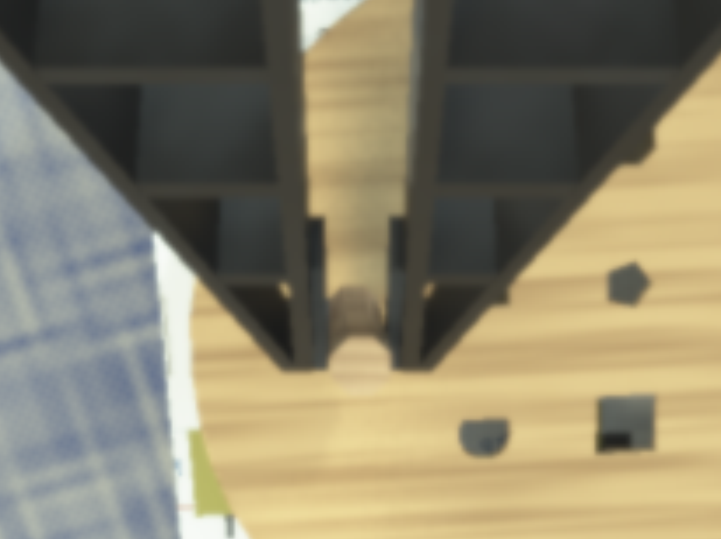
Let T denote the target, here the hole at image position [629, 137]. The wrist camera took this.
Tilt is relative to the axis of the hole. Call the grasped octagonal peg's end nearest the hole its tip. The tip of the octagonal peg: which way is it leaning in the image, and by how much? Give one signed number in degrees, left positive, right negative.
-1.9°
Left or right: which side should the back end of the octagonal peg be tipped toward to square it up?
Right
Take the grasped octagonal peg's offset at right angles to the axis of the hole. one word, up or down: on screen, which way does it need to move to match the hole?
up
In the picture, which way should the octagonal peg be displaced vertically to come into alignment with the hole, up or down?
Up
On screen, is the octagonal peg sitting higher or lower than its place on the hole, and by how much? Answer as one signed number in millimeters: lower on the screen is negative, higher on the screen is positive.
-20.5 mm
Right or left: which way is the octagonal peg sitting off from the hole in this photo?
left
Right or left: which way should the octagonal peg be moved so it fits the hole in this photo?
right
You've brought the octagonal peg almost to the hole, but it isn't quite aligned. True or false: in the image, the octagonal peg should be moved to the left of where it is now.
False
